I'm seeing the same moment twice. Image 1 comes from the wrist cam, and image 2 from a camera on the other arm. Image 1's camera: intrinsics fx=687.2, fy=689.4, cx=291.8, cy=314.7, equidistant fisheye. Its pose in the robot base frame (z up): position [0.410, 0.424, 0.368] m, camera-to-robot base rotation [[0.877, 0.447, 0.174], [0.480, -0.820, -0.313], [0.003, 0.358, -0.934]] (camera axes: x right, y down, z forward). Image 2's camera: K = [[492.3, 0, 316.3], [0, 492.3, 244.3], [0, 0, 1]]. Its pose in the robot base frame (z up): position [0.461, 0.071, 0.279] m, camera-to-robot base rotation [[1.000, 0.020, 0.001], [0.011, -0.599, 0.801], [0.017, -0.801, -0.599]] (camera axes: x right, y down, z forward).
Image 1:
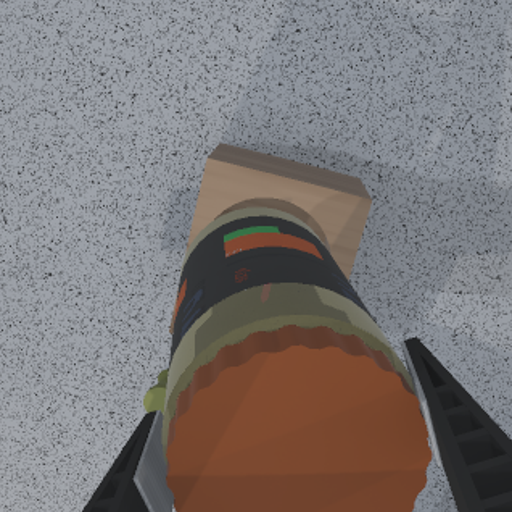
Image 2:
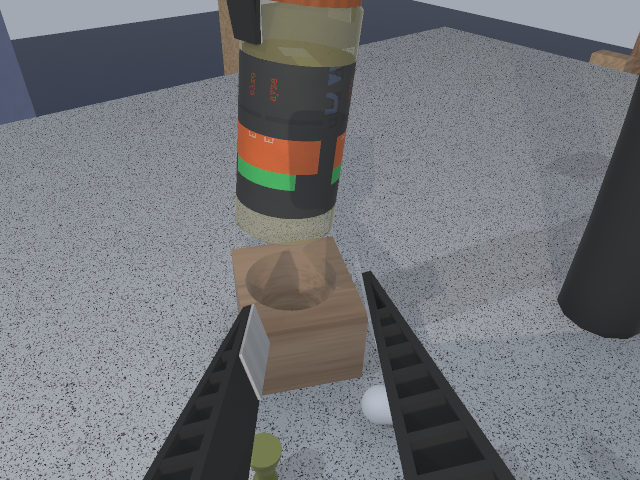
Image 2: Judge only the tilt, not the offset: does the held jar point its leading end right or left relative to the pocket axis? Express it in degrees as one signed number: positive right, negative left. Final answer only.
-5

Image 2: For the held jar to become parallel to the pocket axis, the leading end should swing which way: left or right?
right

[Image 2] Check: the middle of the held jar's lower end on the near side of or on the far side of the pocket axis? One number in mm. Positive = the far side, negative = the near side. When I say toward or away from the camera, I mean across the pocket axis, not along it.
+4.6

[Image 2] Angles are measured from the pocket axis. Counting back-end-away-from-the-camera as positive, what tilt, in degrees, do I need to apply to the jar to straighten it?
-4 degrees

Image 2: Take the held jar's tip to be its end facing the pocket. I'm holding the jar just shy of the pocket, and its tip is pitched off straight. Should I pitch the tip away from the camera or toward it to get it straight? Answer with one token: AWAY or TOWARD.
AWAY

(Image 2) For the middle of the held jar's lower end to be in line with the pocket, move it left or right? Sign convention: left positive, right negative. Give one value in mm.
-4.1

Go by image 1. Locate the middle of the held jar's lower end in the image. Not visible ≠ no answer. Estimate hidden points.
(256, 281)

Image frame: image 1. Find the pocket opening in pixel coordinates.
(264, 263)

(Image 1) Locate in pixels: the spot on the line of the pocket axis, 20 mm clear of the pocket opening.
(263, 276)

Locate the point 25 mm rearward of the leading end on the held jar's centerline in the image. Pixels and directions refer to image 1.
(260, 300)

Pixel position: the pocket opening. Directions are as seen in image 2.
(291, 278)

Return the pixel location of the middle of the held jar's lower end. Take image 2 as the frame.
(284, 221)

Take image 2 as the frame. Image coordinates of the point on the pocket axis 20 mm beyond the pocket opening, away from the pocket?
(291, 256)

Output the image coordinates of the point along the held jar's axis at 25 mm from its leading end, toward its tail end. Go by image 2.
(287, 186)

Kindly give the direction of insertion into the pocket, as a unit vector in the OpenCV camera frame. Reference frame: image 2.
[-0.02, 0.80, 0.60]

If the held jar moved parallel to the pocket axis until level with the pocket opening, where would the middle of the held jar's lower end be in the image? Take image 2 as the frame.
(285, 274)

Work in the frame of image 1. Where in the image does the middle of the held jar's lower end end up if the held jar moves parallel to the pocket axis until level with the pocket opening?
(260, 251)
